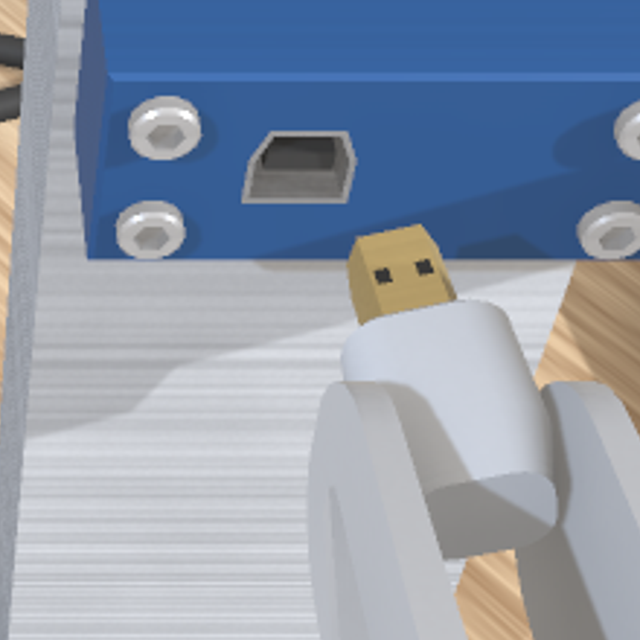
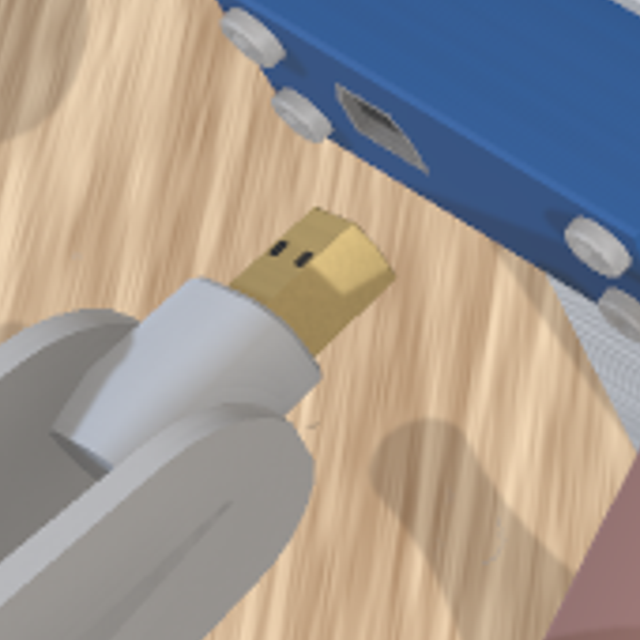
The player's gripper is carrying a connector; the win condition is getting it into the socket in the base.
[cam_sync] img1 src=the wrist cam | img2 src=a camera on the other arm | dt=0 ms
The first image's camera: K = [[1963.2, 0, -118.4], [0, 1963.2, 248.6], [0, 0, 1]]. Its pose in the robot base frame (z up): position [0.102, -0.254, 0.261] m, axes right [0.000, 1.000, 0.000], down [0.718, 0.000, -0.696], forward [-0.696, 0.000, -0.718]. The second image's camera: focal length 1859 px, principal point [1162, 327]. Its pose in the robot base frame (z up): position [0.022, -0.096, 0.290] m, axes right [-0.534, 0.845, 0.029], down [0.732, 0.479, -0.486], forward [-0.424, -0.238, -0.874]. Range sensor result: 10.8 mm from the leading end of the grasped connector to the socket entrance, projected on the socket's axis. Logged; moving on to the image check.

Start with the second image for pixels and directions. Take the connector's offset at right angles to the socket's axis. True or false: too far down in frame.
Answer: True
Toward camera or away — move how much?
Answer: 3.1 mm away from the camera.
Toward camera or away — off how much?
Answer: 3.1 mm toward the camera.
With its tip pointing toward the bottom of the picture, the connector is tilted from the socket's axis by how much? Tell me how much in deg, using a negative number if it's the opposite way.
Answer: 2
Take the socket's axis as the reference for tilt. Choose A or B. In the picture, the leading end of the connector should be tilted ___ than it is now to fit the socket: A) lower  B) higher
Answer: B
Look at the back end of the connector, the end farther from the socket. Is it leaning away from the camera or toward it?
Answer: Toward it
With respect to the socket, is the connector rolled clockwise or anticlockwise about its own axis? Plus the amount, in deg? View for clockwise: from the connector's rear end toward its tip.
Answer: Anticlockwise, 14°
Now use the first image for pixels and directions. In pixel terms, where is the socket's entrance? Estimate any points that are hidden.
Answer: [301, 167]
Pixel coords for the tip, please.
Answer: [391, 259]
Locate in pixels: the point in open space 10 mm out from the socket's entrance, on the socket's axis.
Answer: [318, 245]
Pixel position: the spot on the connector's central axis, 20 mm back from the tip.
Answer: [449, 420]
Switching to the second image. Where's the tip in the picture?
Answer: [353, 239]
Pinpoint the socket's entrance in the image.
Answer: [378, 126]
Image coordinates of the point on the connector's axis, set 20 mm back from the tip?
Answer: [194, 387]
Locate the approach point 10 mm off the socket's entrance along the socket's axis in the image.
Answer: [304, 196]
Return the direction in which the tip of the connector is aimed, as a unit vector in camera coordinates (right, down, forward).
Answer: [0.50, -0.70, 0.51]
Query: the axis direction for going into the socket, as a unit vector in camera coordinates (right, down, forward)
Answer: [0.53, -0.73, 0.42]
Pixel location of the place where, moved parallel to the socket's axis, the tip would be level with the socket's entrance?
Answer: [431, 162]
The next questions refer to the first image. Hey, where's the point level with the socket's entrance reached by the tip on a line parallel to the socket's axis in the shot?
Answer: [370, 175]
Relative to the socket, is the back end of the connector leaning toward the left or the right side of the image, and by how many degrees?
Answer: Toward the right side, 4 degrees
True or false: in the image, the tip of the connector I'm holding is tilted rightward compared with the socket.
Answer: False
